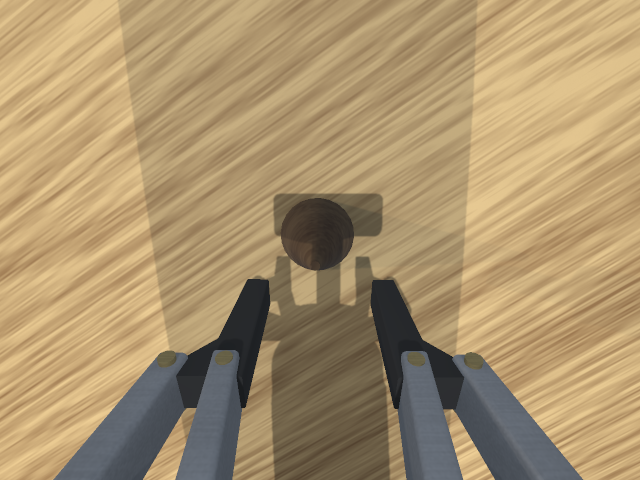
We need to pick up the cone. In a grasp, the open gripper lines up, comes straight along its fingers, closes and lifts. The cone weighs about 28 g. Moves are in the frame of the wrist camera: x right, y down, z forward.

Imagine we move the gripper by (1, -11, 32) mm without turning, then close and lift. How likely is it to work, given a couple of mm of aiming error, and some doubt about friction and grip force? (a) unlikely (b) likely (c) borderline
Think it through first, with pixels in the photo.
Open fingertips: (281, 258) and (362, 259)
Their height above the table: 46 mm
Way in: clear.
The fingers overlap it by 21 mm from their tips.
Width at the pads: 19 mm
Once gripped, the pads press on it about 15° from head-on.
Weight: about 28 g
Center of mass: (316, 240)
The pads can hold that.
Answer: b

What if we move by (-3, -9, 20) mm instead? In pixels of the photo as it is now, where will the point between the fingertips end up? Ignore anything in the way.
(314, 266)

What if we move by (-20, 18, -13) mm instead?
(263, 349)

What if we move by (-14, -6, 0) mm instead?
(285, 278)

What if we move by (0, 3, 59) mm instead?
(320, 280)

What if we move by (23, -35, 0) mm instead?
(379, 203)

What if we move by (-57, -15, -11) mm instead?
(161, 256)

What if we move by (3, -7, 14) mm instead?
(327, 270)

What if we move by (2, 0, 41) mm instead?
(324, 279)
